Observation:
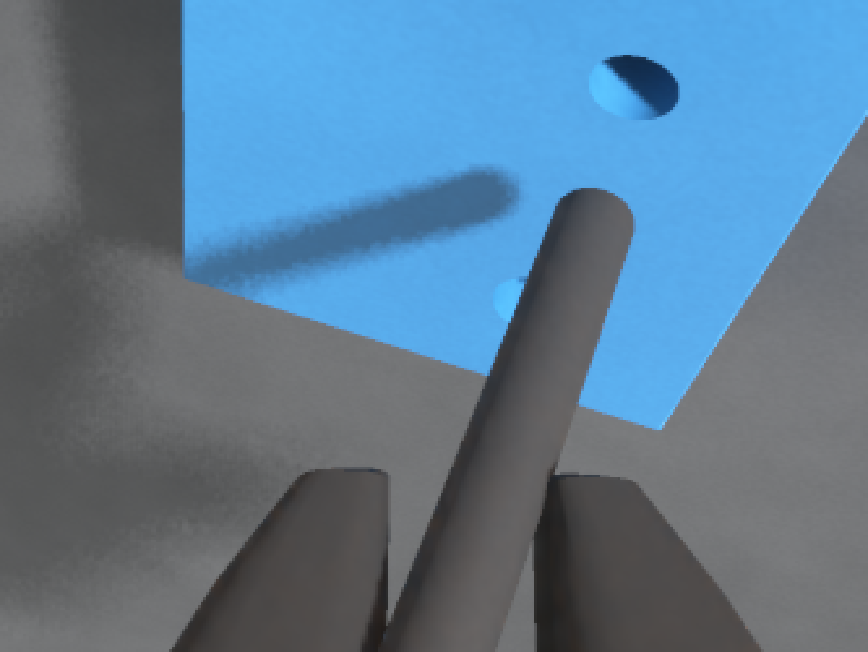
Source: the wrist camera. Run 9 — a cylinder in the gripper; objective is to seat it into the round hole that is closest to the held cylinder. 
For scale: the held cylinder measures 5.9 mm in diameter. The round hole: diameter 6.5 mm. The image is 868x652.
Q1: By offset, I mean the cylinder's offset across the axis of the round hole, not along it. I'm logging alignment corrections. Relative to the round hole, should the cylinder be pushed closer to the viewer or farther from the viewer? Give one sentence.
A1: It should be pushed closer to the viewer.
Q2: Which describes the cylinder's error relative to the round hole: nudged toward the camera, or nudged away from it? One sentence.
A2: It's nudged away from the camera.
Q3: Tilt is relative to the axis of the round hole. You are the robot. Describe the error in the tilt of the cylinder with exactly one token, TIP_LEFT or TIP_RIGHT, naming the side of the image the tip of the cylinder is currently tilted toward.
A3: TIP_RIGHT
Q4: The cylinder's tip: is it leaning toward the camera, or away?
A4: away
